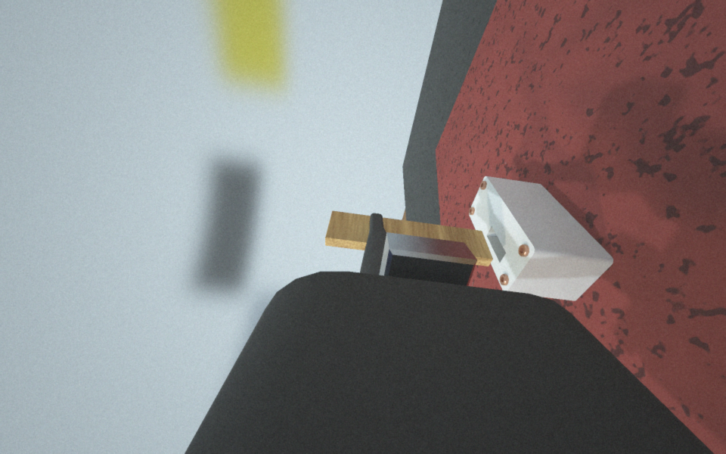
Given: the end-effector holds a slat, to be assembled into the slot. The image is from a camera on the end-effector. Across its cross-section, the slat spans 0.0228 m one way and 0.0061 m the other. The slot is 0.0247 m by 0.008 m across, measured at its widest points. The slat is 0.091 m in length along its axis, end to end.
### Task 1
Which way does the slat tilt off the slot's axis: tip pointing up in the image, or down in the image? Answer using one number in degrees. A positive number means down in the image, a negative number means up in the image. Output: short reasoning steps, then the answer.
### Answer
Tip at [485, 247]
50 mm back along its center line: [400, 236]
If it were straight, that would be at [400, 236]
The difference has a component of 0.0 px up in the image
At about 1.76 px/mm, that's 0.0 / 1.76 = 0.0 mm
Its back end leans asin(0.0 / 50) = 0° that way
Answer: 0
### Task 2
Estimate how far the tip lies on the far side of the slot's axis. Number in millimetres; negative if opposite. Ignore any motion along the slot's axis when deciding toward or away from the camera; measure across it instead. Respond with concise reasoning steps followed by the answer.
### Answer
Tip at [485, 247], slot at [495, 243]
Gap along the axis ≈ 7.9 mm
Pushed straight in, it lands at [498, 249]
Its miss has a component of 3.7 px toward the camera
Scale that way ≈ 0.91 px/mm
Offset = 3.7 / 0.91 = 4.1 mm
Answer: -4.1
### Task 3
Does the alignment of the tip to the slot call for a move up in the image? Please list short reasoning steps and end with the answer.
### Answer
Tip at [485, 247], slot at [495, 243]
Gap along the axis ≈ 7.9 mm
Pushed straight in, it lands at [498, 249]
Its miss has a component of 5.5 px down in the image
Scale that way ≈ 1.7 px/mm
Offset = 5.5 / 1.7 = 3.2 mm
Answer: Yes
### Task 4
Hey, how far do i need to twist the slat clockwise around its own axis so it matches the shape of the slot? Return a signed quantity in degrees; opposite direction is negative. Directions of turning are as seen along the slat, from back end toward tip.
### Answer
-4
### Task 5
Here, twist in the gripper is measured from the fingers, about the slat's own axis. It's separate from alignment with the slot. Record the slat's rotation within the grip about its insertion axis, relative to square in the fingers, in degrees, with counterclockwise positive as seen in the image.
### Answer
-19°
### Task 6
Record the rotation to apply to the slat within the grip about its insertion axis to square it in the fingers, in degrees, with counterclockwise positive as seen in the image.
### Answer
+19°
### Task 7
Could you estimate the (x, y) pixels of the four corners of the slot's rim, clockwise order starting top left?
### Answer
[491, 225], [506, 252], [499, 263], [486, 235]
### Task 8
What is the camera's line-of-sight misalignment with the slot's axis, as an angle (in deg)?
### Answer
62°
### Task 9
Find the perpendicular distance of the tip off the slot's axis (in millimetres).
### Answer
5.2 mm
